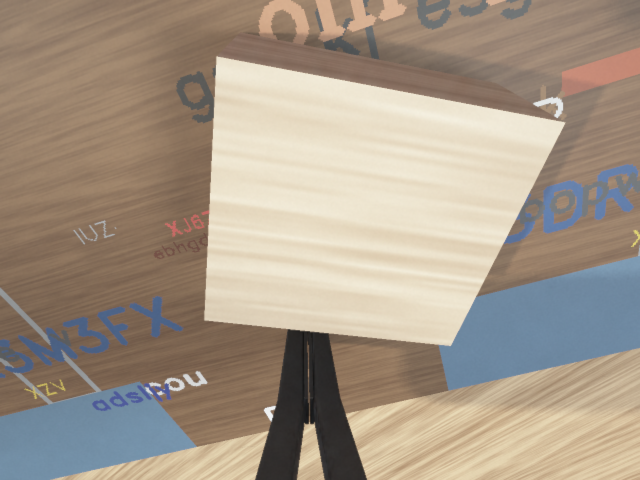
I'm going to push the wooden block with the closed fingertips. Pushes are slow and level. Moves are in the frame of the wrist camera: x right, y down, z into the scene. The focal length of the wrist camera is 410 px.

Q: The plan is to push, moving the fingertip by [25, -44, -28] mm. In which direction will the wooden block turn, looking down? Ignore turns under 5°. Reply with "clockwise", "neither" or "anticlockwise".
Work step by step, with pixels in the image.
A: The push goes from [307, 339] to [407, 180].
In the image, it goes mostly up.
The center of mass is at [352, 199]. Projected to the push's height, it's at [348, 181].
The push's line passes right of the center of mass.
Pushing up, right of the center of mass, turns it counterclockwise.
Answer: anticlockwise
